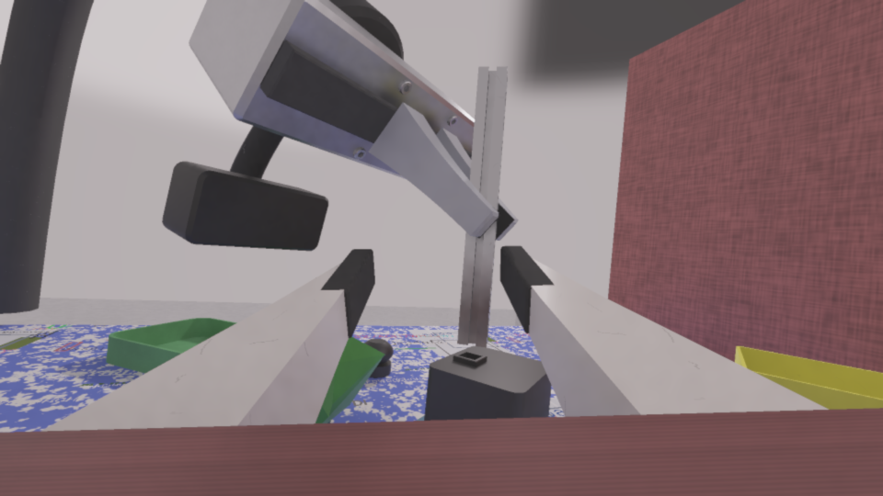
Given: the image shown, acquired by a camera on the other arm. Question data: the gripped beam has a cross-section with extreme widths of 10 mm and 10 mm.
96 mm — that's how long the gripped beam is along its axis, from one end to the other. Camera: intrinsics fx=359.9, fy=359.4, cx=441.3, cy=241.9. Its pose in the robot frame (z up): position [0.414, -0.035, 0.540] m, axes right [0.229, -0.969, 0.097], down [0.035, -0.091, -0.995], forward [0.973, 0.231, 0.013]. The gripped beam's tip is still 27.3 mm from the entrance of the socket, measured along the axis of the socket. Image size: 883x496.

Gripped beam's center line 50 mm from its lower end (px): (483, 201)
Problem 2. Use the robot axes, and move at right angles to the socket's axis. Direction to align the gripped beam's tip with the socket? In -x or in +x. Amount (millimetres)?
+x, 76.7 mm
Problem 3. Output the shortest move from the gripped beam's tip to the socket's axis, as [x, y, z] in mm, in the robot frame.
[76.7, 10.0, 0.0]
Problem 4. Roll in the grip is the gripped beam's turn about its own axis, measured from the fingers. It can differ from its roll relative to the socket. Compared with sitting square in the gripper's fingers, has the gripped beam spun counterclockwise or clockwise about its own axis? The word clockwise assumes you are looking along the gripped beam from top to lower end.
Counterclockwise
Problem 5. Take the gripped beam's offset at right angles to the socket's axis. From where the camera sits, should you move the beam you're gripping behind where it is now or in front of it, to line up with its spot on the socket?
Behind
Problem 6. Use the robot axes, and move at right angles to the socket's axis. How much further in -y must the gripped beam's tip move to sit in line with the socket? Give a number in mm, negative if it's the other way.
-10.0
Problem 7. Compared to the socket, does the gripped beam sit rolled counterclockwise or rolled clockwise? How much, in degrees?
Counterclockwise, 21°
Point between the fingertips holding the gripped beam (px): (497, 228)
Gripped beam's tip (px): (473, 342)
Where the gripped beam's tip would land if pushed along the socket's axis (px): (465, 419)
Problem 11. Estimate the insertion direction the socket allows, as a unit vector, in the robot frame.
[0.00, 0.00, -1.00]
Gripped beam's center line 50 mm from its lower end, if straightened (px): (486, 201)
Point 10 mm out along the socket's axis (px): (472, 338)
